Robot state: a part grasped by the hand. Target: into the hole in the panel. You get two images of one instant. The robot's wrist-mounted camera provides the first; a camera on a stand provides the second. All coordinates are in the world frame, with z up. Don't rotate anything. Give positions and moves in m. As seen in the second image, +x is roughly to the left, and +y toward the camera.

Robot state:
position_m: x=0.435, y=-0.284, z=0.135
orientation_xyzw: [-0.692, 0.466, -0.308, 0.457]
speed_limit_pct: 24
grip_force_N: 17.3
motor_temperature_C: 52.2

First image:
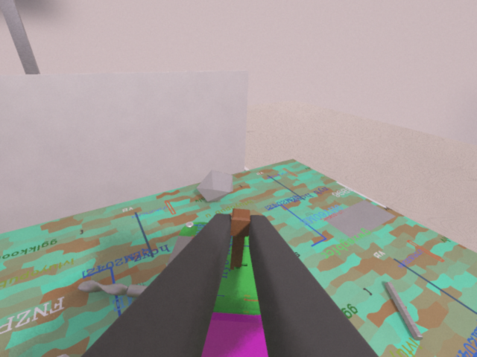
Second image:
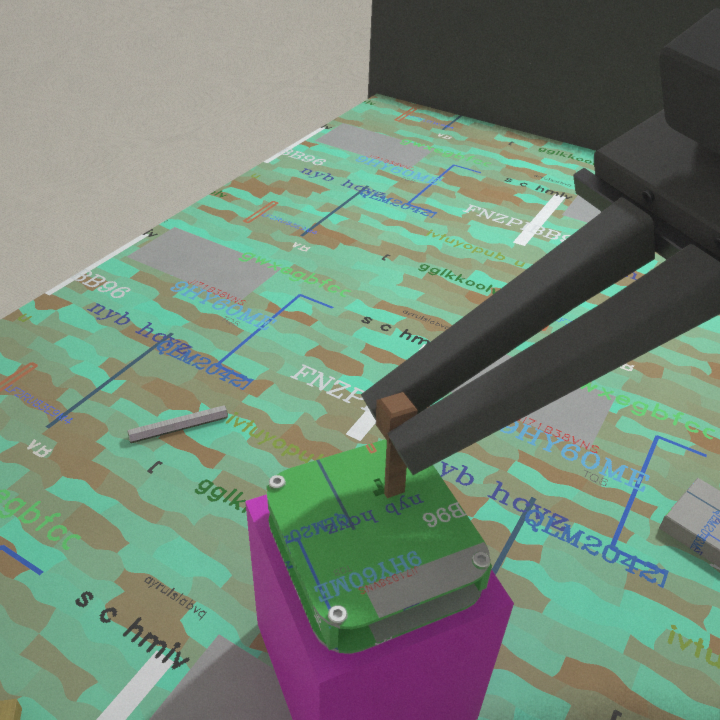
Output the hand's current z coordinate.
0.135

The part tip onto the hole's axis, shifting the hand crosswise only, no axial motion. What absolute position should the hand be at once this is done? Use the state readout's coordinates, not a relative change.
x=0.439, y=-0.287, z=0.135
